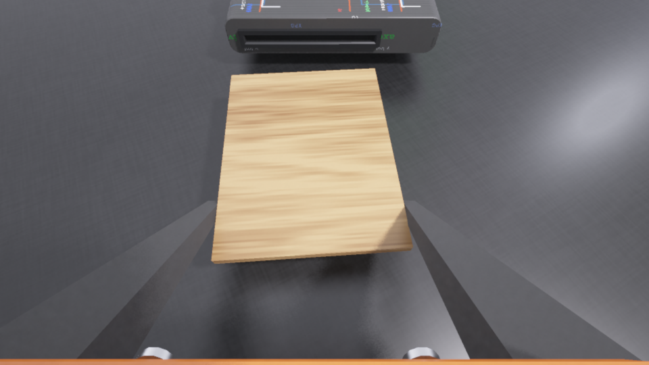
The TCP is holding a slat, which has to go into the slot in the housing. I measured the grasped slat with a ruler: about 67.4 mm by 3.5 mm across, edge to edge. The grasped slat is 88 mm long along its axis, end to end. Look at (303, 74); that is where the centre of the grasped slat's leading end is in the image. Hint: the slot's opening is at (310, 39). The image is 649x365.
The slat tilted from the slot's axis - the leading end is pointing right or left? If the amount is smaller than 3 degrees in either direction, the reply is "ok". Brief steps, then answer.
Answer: Leading end at (303, 74)
50 mm back along its center line: (308, 162)
If it were straight, that would be at (299, 162)
The difference has a component of 8.5 px right
At about 2.53 px/mm, that's 8.5 / 2.53 = 3.4 mm
Its back end leans asin(3.4 / 50) = 4° that way, so its leading end points left
Answer: left
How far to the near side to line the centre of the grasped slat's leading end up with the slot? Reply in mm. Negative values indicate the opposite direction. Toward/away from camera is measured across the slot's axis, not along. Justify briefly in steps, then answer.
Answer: Leading end at (303, 74), slot at (310, 39)
Gap along the axis ≈ 27.7 mm
Pushed straight in, it lands at (305, 37)
Its miss has a component of 2.0 px to the near side
Scale that way ≈ 1.71 px/mm
Offset = 2.0 / 1.71 = 1.2 mm
Answer: -1.2
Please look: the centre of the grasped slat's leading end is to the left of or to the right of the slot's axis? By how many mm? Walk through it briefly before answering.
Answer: Leading end at (303, 74), slot at (310, 39)
Gap along the axis ≈ 27.7 mm
Pushed straight in, it lands at (305, 37)
Its miss has a component of 4.7 px left
Scale that way ≈ 1.93 px/mm
Offset = 4.7 / 1.93 = 2.4 mm
Answer: left, 2.4 mm
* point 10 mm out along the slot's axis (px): (309, 52)
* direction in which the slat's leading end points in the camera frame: [-0.07, -0.86, 0.50]
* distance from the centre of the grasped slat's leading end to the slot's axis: 2.7 mm
